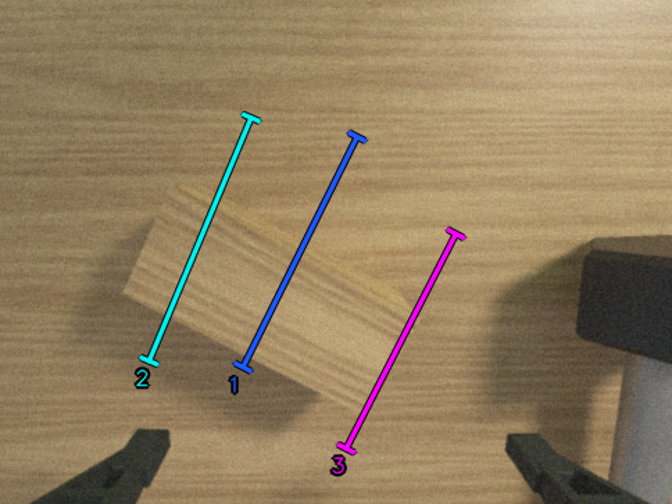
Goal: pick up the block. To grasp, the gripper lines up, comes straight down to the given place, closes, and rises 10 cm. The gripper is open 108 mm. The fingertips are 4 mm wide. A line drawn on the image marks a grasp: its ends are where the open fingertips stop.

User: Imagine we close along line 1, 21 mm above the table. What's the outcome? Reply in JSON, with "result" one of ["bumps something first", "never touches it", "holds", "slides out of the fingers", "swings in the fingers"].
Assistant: {"result": "holds"}
